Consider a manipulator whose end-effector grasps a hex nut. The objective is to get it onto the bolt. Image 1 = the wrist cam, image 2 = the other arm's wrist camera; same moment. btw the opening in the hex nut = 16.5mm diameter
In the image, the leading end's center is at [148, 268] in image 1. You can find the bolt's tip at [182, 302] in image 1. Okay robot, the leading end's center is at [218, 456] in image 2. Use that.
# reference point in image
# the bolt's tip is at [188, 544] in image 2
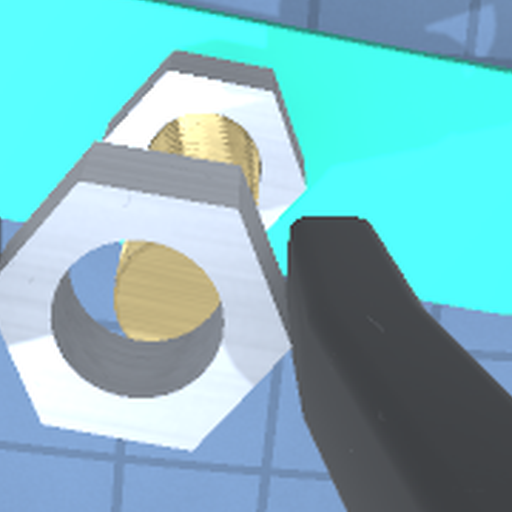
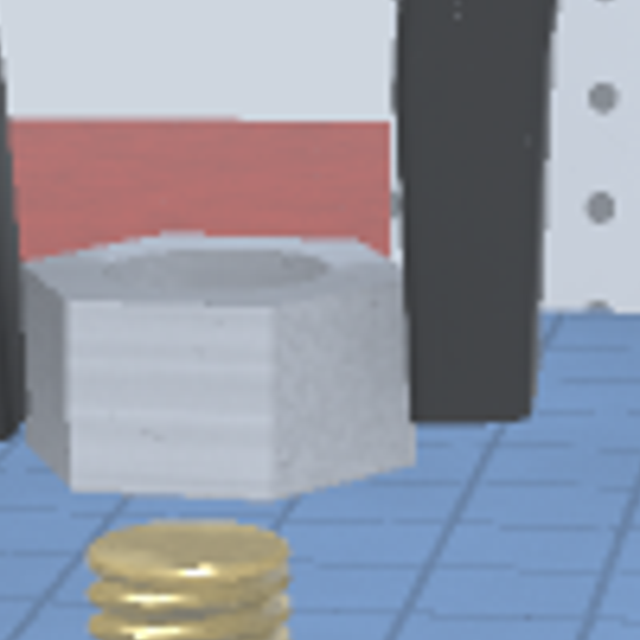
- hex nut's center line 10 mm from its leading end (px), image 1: [140, 306]
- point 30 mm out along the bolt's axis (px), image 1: [164, 428]
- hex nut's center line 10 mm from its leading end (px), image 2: [216, 319]
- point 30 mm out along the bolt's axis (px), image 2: [183, 138]
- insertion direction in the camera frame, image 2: [0.02, 0.91, 0.41]
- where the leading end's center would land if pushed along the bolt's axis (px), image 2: [219, 569]
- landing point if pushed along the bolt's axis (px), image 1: [154, 240]
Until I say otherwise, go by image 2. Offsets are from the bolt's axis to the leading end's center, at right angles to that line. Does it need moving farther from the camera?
Yes.
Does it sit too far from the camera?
No.
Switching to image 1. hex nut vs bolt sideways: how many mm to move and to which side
4 mm, right
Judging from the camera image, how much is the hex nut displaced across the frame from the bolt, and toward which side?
4 mm toward the left
